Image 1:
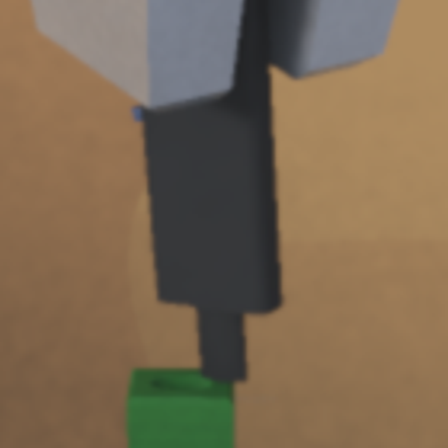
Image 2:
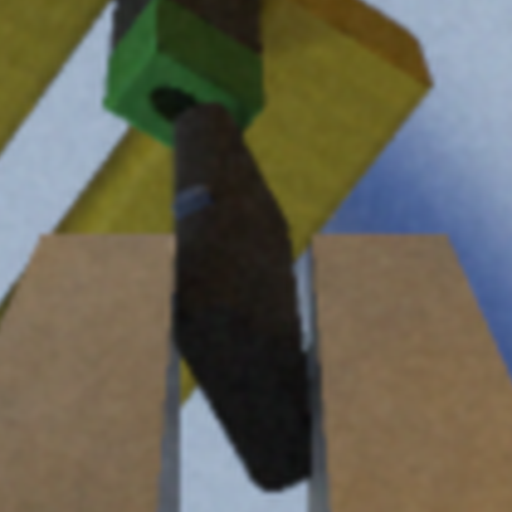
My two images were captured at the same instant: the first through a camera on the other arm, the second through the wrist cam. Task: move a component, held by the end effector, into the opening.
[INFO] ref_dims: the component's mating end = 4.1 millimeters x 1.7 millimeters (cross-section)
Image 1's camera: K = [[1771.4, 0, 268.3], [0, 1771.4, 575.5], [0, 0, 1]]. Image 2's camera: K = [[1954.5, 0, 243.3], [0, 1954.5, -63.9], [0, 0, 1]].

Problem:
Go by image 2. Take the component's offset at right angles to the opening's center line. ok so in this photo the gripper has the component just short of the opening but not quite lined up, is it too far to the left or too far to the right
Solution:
too far to the right

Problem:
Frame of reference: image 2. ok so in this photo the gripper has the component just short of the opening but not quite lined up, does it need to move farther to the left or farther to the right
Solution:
farther to the left

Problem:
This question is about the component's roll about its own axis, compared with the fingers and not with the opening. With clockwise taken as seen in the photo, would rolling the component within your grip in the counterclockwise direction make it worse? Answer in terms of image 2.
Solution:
Yes

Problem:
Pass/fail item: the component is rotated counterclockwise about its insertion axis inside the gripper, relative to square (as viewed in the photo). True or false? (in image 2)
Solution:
True

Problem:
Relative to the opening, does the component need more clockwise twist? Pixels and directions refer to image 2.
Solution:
No.

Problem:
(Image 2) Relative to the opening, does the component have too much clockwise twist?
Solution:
Yes.

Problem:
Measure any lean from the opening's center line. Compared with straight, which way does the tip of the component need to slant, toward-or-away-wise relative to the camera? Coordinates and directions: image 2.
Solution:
Toward the camera

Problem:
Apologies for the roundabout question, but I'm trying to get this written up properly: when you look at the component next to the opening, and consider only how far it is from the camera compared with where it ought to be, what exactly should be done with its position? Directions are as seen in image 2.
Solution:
Move it closer to the camera

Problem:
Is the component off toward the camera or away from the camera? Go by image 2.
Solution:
away from the camera

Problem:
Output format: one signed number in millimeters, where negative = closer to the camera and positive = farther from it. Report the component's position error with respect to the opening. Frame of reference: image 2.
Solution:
1.8
